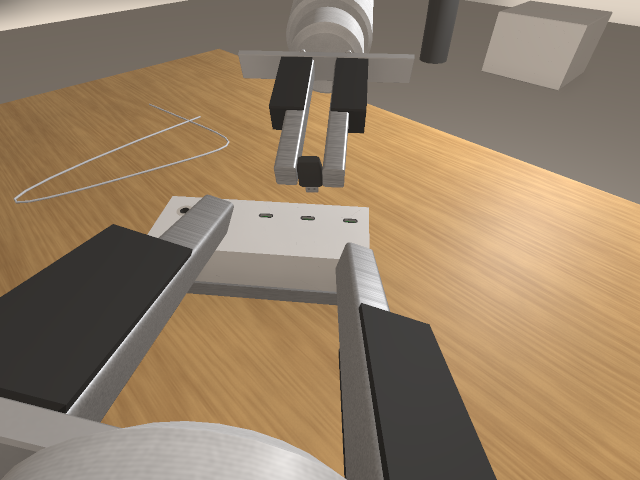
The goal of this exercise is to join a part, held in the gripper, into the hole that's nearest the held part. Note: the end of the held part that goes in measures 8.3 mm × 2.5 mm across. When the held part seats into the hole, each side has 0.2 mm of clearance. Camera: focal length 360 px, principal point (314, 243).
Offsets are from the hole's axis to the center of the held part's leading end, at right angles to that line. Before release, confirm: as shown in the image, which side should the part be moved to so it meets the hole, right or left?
Left

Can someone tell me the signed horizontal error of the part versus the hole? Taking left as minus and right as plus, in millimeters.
+3 mm

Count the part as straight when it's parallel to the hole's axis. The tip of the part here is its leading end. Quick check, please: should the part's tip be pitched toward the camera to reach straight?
Yes

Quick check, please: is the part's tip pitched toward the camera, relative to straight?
No

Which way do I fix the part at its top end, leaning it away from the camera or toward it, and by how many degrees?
Away from the camera, 9°

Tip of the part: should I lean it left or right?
Left.

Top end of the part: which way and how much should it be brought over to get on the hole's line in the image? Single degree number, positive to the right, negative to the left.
4°

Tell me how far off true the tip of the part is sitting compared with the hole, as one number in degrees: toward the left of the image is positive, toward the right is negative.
-4°

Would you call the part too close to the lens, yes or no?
Yes

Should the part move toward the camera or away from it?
away

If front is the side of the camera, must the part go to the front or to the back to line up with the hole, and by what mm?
To the back, 4 mm.
